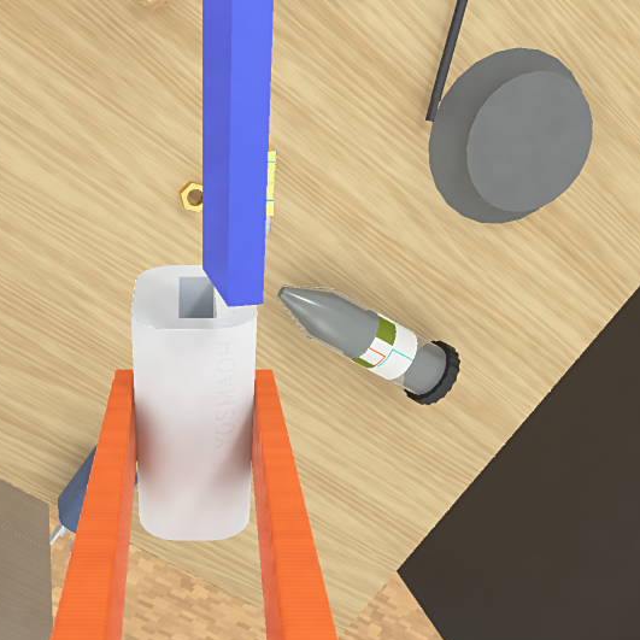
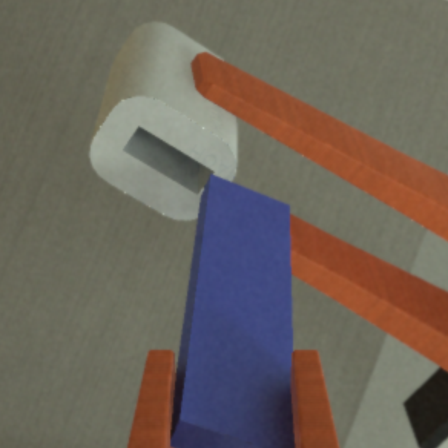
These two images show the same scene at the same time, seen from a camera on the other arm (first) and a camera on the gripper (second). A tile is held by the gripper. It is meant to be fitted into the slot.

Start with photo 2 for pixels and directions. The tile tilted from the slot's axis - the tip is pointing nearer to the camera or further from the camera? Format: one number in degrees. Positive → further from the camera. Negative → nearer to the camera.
1
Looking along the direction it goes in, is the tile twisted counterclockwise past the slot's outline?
Yes.
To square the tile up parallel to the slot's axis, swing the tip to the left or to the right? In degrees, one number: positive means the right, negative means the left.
-2
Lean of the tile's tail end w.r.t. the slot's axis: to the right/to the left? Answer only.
left
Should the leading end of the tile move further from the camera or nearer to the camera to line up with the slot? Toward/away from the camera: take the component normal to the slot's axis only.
nearer
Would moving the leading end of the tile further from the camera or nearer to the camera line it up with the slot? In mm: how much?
4 mm nearer
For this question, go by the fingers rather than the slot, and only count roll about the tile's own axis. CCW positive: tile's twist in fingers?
-23°
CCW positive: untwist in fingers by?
+23°
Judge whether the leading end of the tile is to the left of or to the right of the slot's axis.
right
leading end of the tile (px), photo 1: x=230, y=286
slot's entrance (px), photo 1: x=197, y=296
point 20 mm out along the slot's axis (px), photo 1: x=197, y=190
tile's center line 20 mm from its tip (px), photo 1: x=233, y=161
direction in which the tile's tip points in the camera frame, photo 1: [0.00, 0.92, 0.39]
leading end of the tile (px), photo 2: x=245, y=200
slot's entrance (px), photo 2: x=168, y=161
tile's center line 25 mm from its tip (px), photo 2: x=241, y=261
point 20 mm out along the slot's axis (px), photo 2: x=163, y=207
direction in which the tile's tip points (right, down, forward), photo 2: [0.03, -0.55, 0.83]
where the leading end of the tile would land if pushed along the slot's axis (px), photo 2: x=244, y=180
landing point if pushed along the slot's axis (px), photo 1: x=229, y=334
